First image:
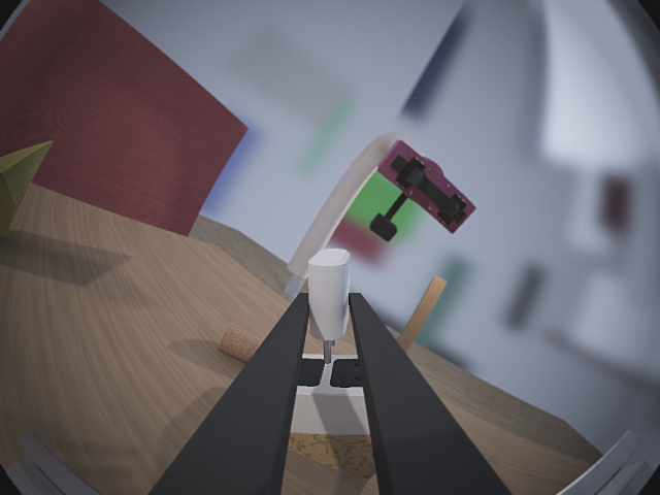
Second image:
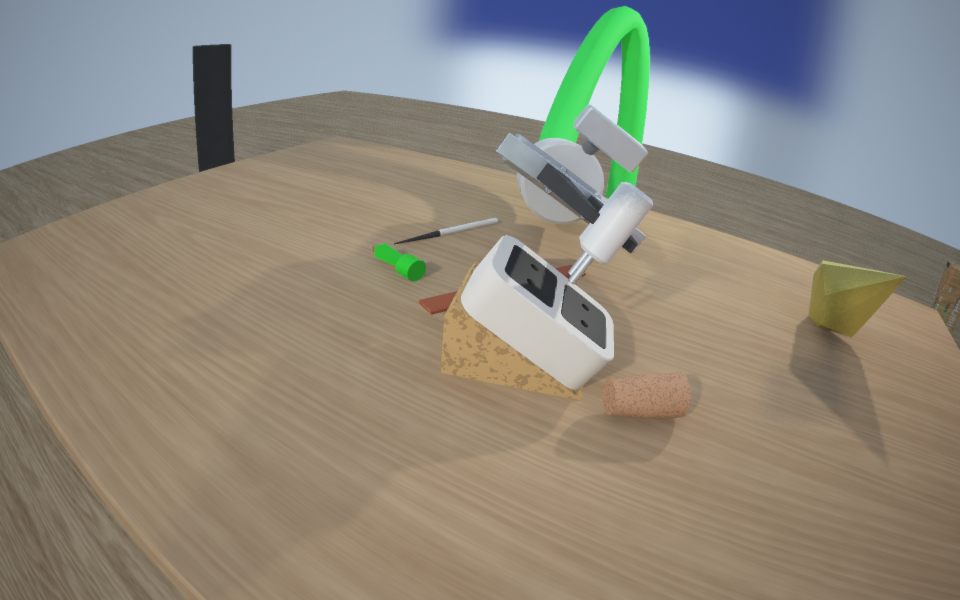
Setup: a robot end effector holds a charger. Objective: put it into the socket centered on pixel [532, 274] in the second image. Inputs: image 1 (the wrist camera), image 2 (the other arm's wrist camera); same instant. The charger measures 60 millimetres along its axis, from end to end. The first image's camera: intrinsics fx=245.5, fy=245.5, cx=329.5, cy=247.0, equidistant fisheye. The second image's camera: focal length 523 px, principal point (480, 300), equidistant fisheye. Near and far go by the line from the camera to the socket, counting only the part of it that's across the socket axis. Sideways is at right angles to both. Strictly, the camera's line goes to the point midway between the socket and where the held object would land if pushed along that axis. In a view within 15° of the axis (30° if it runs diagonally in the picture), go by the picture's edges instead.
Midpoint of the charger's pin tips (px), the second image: (570, 278)
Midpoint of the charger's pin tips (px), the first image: (330, 353)
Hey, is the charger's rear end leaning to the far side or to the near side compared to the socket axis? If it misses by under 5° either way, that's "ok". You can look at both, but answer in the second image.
Far side
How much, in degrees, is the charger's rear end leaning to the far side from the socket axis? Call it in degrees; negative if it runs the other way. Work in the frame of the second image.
12
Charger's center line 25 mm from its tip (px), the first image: (330, 315)
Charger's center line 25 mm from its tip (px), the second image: (599, 242)
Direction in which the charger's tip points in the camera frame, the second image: [-0.57, 0.76, 0.29]
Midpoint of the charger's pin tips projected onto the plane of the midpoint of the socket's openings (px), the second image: (556, 293)
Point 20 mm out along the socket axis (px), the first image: (359, 340)
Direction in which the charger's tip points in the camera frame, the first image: [0.00, 0.99, 0.17]
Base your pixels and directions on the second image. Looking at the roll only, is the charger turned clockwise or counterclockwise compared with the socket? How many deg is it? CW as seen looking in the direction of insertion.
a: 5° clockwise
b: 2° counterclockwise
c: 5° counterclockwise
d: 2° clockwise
a
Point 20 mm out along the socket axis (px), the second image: (556, 249)
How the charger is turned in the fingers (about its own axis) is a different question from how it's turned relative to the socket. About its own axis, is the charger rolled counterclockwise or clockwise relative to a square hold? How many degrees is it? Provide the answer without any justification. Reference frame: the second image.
10° clockwise
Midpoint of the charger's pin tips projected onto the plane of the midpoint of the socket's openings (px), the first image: (330, 370)
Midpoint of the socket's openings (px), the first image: (358, 371)
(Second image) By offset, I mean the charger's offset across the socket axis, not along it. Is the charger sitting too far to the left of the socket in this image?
No
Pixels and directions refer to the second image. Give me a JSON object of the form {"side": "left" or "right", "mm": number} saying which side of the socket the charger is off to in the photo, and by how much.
{"side": "right", "mm": 16.6}
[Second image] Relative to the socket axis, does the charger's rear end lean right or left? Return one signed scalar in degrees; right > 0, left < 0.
-5
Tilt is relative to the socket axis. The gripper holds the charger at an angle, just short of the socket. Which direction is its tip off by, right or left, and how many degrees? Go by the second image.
Right, 5 degrees
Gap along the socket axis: 12.1 mm
